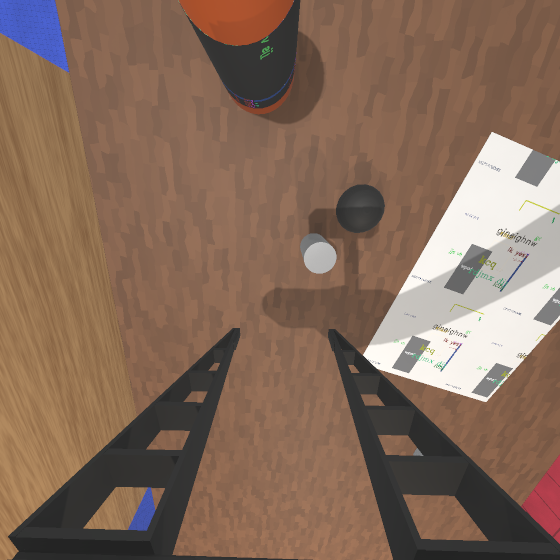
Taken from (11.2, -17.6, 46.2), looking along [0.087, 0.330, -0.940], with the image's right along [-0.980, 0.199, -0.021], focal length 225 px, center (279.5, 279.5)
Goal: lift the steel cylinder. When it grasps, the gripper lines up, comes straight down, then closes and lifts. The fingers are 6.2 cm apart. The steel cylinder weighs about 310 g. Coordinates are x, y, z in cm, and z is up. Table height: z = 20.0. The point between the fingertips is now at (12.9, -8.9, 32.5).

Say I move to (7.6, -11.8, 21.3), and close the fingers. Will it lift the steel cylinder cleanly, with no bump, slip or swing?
Yes

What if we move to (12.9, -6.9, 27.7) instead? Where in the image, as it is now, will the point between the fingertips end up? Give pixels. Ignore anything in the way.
(288, 321)

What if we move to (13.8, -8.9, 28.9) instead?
(274, 310)
